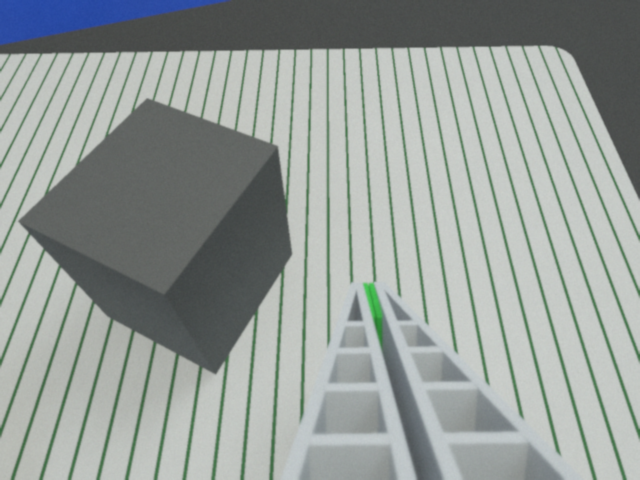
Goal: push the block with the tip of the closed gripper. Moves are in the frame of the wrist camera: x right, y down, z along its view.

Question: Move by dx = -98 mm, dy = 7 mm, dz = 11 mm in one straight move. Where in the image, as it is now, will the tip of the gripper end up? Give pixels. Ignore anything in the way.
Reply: (6, 330)

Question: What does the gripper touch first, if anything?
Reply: The block

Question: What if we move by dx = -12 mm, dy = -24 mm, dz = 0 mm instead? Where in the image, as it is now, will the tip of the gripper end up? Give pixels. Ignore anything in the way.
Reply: (318, 212)
